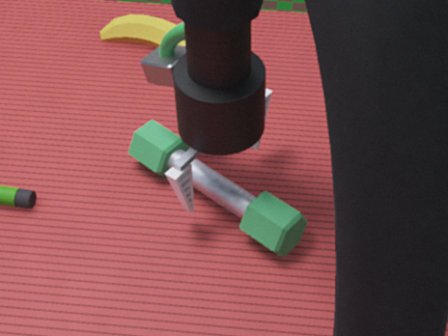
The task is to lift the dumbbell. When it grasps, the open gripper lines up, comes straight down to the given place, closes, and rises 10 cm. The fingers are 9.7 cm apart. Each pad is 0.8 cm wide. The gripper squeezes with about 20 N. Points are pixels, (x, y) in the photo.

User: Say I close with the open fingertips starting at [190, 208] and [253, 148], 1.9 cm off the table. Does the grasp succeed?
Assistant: Yes.
